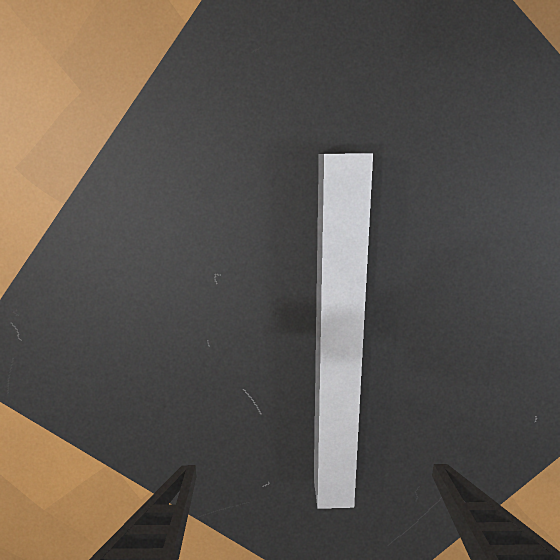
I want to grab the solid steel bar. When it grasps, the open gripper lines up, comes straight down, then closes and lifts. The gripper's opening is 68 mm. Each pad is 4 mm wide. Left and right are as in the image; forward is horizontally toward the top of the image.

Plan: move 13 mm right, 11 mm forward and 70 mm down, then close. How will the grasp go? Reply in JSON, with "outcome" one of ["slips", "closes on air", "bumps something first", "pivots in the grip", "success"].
{"outcome": "success"}
